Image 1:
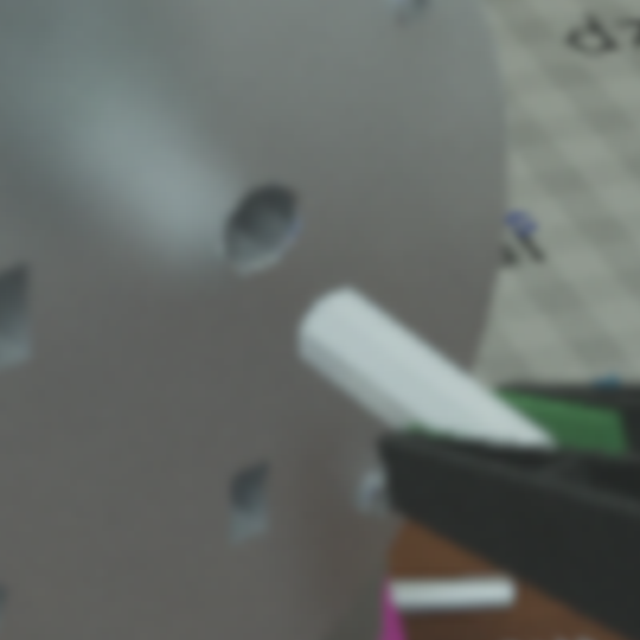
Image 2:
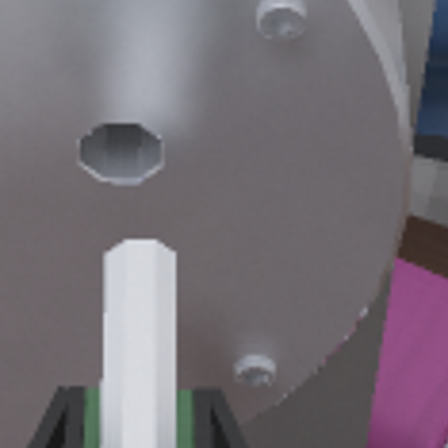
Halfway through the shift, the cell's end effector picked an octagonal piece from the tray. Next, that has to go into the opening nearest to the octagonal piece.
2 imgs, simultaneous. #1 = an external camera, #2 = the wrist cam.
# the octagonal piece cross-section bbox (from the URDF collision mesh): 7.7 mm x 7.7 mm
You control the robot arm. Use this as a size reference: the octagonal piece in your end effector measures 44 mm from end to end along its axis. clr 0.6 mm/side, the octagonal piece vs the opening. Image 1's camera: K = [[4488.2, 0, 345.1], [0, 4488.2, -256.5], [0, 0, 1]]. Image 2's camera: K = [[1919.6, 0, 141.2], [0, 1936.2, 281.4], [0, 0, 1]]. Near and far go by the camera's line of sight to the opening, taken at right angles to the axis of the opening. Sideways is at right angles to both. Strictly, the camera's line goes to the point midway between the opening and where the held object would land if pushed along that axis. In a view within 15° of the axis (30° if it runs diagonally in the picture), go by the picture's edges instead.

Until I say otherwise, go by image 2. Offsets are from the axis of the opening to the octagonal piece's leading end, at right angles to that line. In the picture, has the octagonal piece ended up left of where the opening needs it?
No
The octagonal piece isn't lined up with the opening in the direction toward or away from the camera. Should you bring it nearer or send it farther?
Nearer
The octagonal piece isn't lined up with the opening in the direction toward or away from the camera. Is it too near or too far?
Too far
